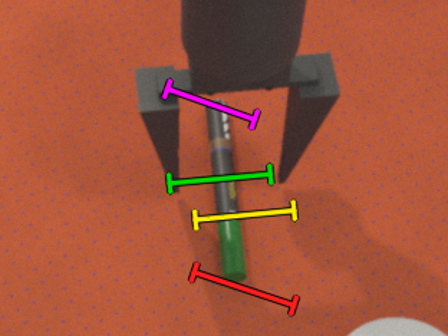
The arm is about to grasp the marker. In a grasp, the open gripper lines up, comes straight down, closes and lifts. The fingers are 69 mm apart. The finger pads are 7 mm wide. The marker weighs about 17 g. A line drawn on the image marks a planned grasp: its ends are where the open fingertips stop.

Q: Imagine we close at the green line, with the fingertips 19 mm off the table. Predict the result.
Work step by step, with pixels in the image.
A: Open fingertips: (169, 183) and (270, 174)
Way in: clear.
Between the pads: nothing. They close 3 mm short of it.
Answer: The fingers miss it, and close on air.
